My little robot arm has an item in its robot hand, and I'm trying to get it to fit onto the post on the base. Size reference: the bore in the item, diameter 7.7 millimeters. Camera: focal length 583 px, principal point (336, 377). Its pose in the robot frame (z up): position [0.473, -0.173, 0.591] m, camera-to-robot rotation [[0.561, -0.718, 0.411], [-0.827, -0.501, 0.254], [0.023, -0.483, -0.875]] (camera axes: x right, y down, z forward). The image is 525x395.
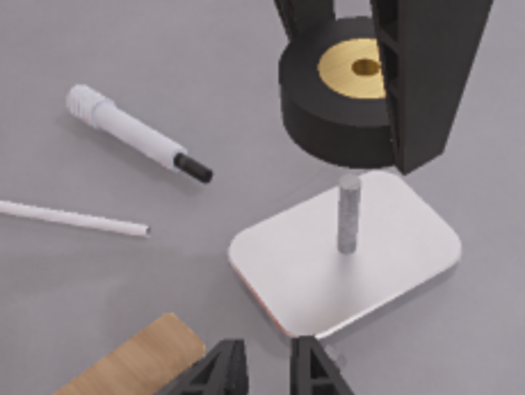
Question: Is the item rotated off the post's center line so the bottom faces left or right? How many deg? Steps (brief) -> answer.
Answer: Bottom at (363, 114)
10 mm back along its center line: (365, 81)
If it were straight, that would be at (365, 80)
The difference has a component of 0.5 px left
At about 3.78 px/mm, that's 0.5 / 3.78 = 0.1 mm
Its top leans asin(0.1 / 10) = 1° that way, so its bottom points right
Final answer: Right, 1 deg
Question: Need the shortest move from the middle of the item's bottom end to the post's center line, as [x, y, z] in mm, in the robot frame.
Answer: [2.0, 4.2, 0.0]
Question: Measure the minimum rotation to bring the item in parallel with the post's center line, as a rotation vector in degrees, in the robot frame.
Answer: [0, 1, 0]
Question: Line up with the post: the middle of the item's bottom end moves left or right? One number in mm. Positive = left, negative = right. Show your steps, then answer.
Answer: Bottom at (363, 114), post at (350, 181)
Gap along the axis ≈ 28.2 mm
Pushed straight on, it lands at (357, 190)
Its miss has a component of 7.9 px right
Scale that way ≈ 3.09 px/mm
Offset = 7.9 / 3.09 = 2.6 mm
Final answer: 2.6
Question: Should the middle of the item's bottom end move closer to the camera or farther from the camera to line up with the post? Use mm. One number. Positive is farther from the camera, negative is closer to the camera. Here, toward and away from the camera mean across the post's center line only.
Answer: 3.8
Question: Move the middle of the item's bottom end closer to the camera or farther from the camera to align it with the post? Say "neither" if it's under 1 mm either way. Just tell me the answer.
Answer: Farther
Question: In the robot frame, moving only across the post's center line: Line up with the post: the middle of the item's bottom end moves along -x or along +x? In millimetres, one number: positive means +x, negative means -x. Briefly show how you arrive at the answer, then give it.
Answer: Move right ≈ -2.5 mm, along [0.51, -0.86, 0.00]
Move farther from the camera ≈ 3.8 mm, along [0.86, 0.51, 0.00]
x: -2.5 × 0.51 + 3.8 × 0.86 = 2.0 mm
Final answer: 2.0
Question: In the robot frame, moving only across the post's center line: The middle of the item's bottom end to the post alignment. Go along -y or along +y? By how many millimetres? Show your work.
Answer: Move right ≈ -2.5 mm, along [0.51, -0.86, 0.00]
Move farther from the camera ≈ 3.8 mm, along [0.86, 0.51, 0.00]
y: -2.5 × -0.86 + 3.8 × 0.51 = 4.1 mm
Final answer: +y, 4.1 mm
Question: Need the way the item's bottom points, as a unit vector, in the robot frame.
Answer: [0.01, -0.01, -1.00]
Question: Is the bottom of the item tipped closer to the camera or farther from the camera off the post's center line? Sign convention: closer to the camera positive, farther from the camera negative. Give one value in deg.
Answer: 0
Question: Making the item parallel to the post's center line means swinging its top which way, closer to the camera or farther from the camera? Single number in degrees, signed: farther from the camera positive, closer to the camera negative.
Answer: 0
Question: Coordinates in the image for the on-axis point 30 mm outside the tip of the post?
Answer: (355, 98)
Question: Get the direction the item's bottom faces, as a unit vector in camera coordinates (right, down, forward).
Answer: [-0.01, 0.48, 0.88]
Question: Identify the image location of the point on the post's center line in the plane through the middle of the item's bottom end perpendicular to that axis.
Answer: (354, 104)
